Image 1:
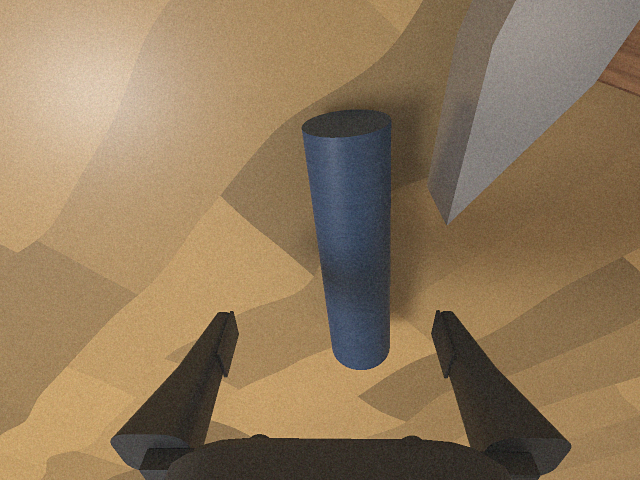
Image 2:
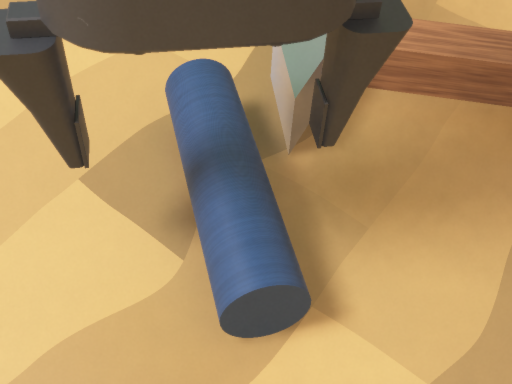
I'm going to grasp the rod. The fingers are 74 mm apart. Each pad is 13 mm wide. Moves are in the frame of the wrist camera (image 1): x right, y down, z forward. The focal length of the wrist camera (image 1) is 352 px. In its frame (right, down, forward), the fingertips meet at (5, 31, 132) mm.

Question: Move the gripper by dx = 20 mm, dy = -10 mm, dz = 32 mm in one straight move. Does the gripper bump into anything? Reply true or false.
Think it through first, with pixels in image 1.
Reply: Path of the gripper's tip: (333, 322) to (374, 284)
Height above the table: 43 mm to 11 mm
Nothing is in the way.
Answer: false

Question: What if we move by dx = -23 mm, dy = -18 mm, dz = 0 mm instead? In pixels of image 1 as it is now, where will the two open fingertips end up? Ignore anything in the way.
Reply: (176, 274) and (372, 273)

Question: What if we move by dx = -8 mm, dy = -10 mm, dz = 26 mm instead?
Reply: (231, 287) and (396, 286)

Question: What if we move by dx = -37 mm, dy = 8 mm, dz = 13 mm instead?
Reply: (156, 334) and (333, 333)

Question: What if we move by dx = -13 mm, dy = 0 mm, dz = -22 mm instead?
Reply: (178, 338) and (413, 338)

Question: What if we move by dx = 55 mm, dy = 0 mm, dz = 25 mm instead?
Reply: (370, 309) and (538, 309)

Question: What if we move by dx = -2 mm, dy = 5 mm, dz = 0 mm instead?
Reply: (231, 334) and (428, 334)

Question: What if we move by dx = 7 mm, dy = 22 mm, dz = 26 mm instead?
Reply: (266, 356) and (430, 356)
